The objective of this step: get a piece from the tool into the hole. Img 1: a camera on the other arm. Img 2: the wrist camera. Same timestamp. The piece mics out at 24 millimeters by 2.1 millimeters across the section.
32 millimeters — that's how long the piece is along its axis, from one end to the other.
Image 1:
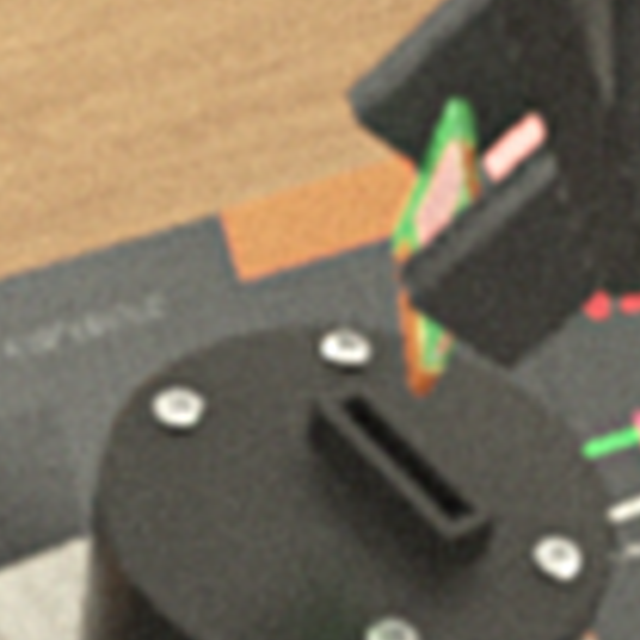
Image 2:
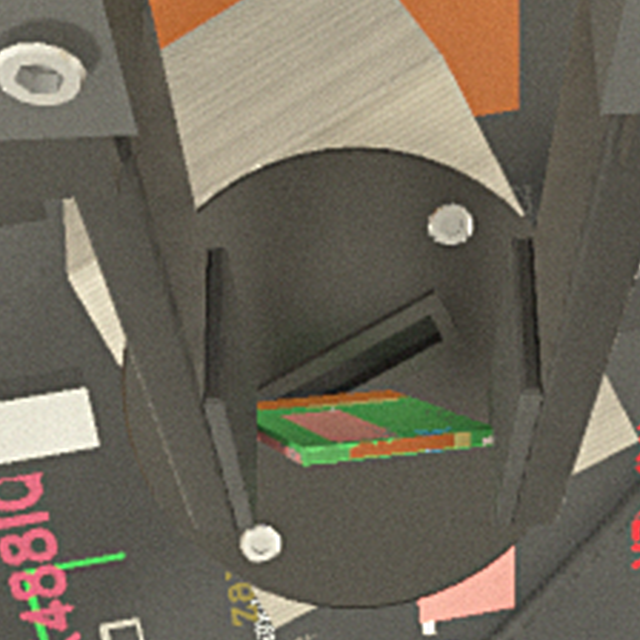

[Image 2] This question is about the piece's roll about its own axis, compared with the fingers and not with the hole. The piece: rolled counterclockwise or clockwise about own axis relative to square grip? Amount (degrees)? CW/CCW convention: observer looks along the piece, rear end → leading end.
0°
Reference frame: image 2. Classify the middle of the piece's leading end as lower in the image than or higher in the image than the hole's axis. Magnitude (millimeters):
2 mm lower
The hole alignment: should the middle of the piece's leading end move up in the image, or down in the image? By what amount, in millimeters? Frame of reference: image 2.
2 mm up
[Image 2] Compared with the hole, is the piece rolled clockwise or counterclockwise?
clockwise
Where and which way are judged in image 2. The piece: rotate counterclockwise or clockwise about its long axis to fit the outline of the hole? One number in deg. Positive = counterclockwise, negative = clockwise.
27
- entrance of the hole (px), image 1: (404, 455)
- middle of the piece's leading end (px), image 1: (409, 313)
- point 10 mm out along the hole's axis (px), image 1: (418, 401)
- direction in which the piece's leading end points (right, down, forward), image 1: [-0.36, 0.46, 0.81]
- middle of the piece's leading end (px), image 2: (307, 404)
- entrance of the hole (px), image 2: (357, 370)
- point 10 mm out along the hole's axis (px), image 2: (357, 380)
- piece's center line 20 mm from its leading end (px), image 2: (362, 429)
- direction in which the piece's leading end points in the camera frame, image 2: [-0.31, -0.25, 0.92]
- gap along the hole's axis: 20 mm
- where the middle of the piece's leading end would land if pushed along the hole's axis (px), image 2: (313, 383)
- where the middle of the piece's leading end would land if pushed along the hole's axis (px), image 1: (383, 422)
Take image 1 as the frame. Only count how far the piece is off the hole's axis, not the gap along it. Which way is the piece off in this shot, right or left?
It's off to the left.
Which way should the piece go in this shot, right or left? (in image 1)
It should go right.
